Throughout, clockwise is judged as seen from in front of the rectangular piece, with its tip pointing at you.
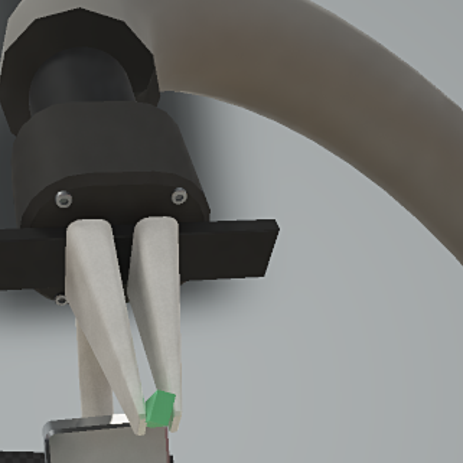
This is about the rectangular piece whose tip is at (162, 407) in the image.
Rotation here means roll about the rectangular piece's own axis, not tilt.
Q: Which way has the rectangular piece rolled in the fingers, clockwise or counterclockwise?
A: Clockwise
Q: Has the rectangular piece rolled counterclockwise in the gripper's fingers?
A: No
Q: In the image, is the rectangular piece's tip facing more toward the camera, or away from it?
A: Toward
